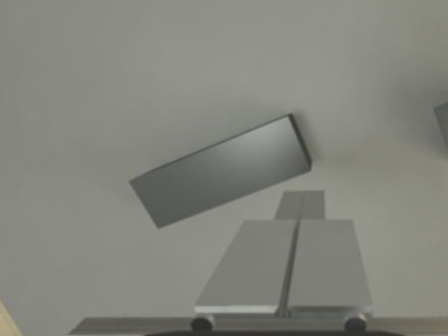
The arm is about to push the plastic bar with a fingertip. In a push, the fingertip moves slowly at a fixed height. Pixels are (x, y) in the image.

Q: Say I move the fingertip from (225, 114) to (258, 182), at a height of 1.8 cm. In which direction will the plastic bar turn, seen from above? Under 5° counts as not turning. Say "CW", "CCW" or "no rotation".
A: CW
